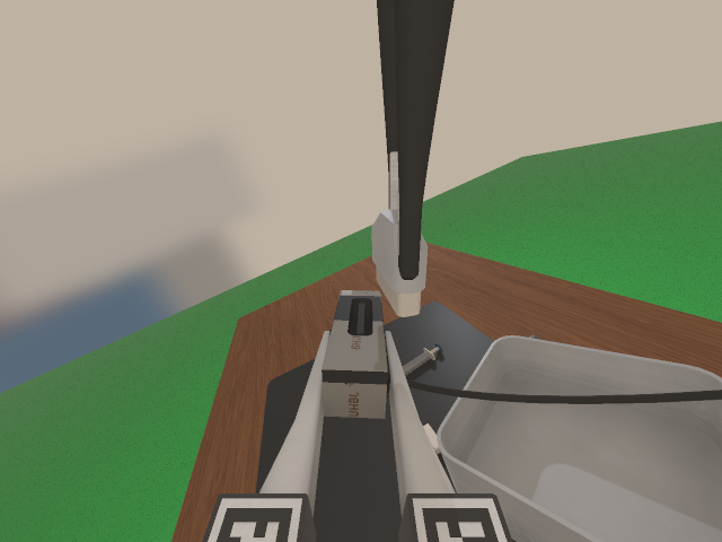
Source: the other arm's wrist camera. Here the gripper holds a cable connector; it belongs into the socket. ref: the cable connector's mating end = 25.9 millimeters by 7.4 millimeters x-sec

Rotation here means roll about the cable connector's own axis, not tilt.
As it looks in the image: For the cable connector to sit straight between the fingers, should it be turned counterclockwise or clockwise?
Clockwise
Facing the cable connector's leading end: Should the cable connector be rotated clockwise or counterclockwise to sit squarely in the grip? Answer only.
Counterclockwise
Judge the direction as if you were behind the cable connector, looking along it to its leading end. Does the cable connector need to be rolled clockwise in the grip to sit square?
Yes
